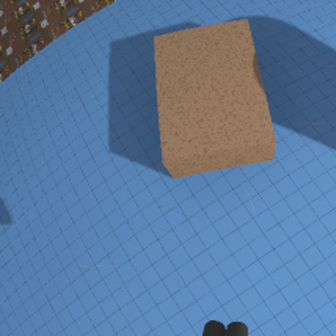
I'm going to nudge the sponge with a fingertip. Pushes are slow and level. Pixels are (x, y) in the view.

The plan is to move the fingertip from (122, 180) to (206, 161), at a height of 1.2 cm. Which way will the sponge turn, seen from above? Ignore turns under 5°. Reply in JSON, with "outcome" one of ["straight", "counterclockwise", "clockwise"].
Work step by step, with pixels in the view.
In the view, it goes mostly right.
The center of mass is at (210, 92).
The push's line passes below the center of mass.
Pushing right, below the center of mass, turns it counterclockwise.
Answer: {"outcome": "counterclockwise"}
